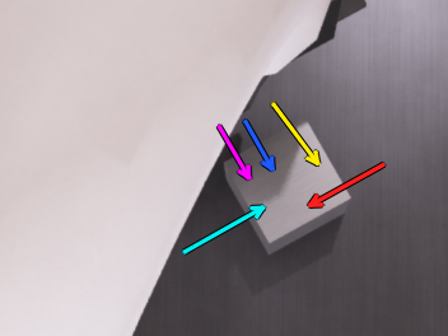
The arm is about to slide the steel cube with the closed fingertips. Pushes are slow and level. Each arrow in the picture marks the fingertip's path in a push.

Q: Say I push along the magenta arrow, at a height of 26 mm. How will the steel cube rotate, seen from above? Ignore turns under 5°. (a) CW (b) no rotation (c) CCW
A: c
